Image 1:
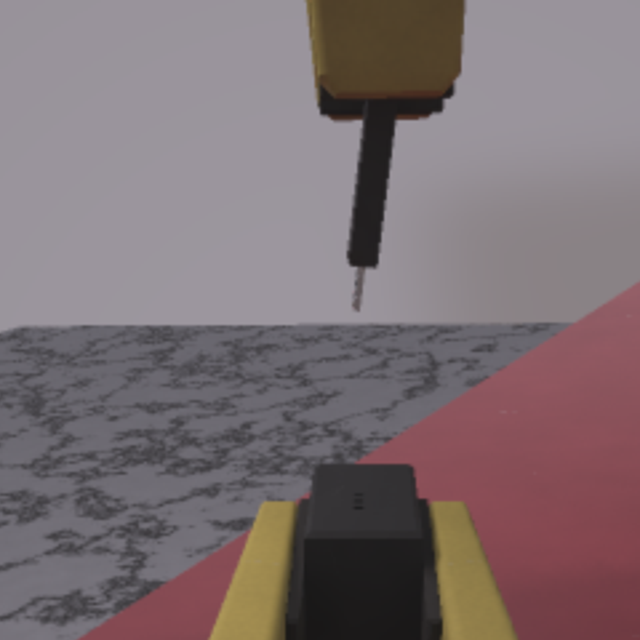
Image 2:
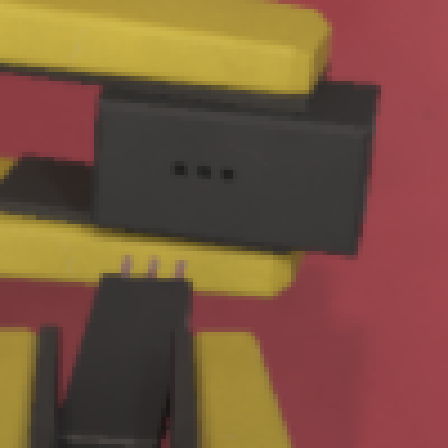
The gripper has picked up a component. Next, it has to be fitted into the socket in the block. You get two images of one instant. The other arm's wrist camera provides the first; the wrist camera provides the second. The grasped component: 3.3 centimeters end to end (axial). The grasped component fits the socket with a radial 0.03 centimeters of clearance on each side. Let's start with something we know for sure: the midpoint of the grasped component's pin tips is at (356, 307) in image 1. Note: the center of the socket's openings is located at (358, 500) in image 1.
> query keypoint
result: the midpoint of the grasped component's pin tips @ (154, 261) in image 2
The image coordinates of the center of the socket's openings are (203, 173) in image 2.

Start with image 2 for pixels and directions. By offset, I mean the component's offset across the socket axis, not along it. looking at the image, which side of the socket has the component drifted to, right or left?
left
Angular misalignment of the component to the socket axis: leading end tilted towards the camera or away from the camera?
Towards
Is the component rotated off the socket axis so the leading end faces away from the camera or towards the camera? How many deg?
Towards, 6°
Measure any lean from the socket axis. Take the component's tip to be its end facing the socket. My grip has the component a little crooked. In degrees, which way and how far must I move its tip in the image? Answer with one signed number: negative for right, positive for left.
-4°
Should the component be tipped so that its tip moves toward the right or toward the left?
Its tip should move toward the right.
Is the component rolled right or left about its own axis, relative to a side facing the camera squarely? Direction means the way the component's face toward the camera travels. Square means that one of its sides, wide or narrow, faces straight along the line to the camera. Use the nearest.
Left
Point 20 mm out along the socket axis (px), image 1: (358, 353)
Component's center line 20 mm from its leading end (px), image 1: (376, 144)
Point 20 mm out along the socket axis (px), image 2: (176, 242)
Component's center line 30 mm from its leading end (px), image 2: (109, 439)
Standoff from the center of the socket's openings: 26 mm
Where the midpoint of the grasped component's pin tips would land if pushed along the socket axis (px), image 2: (193, 168)
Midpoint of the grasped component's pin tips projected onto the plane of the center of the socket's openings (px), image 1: (356, 503)
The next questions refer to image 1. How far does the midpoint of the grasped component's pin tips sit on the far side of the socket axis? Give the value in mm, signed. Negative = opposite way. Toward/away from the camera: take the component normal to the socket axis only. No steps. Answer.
-1
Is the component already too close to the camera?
Yes
